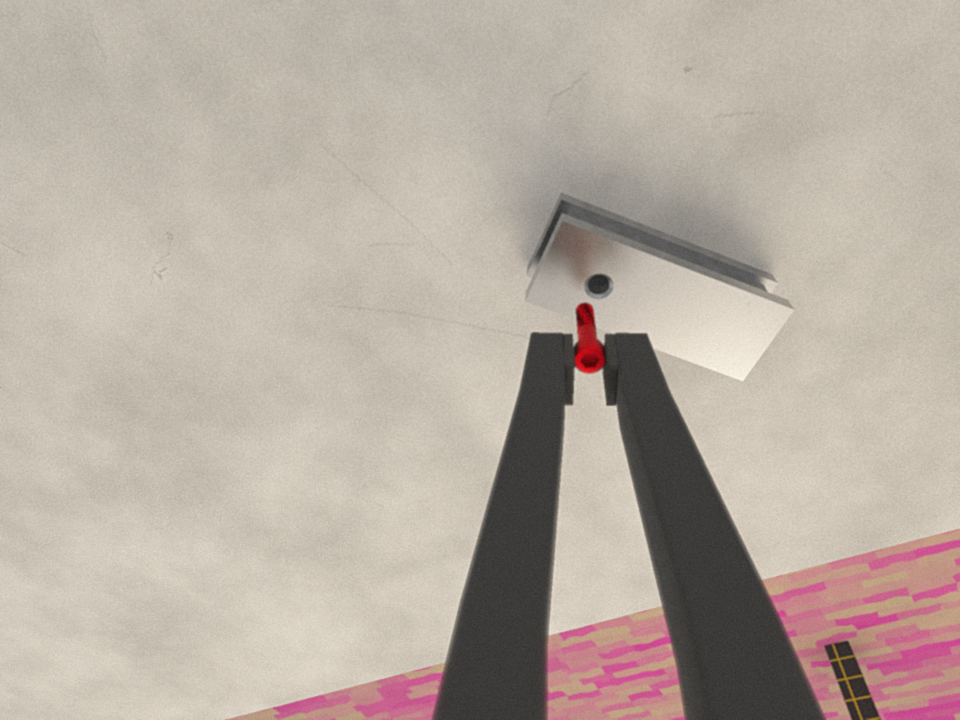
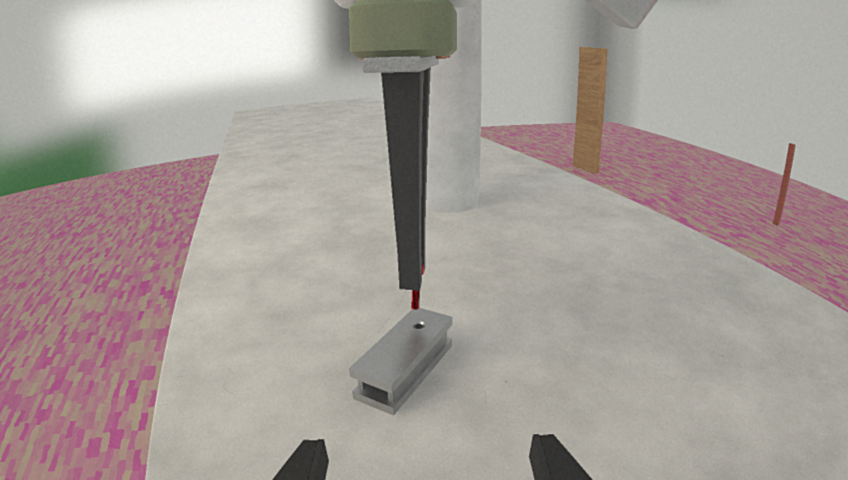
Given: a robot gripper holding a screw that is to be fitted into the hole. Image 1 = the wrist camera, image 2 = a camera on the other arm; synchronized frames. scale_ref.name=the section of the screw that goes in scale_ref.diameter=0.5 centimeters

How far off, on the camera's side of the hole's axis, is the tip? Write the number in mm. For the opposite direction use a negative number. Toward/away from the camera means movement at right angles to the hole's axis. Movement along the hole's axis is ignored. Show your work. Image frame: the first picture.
The first picture: tip at (584, 310), hole at (598, 286)
The second picture: tip at (415, 307), hole at (418, 325)
Let g be the gap along the axis, d the offset away from the first picture's camera, and s the offset to the right in the first picture
s ≈ -4.6 mm
In the first picture it looks 5.7 mm out along the axis: 0.46 g + 0.89 d + 0.02 s = 5.7
In the second picture it looks 10.1 mm out along the axis: 0.83 g - 0.01 d - 0.56 s = 10.1
Solving: g = 9.1 mm, d = 1.8 mm
Answer: -1.8

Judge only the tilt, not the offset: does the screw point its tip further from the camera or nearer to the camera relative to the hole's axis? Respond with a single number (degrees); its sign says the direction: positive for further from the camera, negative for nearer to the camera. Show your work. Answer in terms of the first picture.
Tip at (584, 310)
20 mm back along its center line: (588, 344)
If it were straight, that would be at (588, 349)
The difference has a component of 4.5 px nearer to the camera
At about 3.44 px/mm, that's 4.5 / 3.44 = 1.3 mm
Its rear end leans asin(1.3 / 20) = 4° that way, so its tip points further from the camera
Answer: 4
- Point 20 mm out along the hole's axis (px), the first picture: (603, 322)
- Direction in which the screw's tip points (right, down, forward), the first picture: [0.10, -0.49, 0.87]
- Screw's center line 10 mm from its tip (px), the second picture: (415, 293)
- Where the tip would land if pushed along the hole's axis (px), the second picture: (415, 320)
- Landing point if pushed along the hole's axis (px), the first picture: (583, 294)
